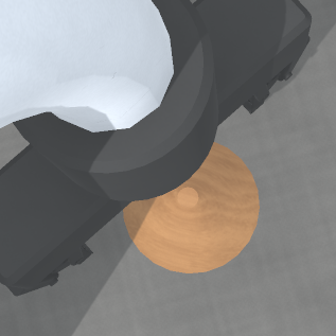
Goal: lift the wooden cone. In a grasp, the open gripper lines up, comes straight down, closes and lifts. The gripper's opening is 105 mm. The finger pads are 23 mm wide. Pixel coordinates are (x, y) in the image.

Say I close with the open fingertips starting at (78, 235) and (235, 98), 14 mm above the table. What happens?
It slips out as the fingers close.
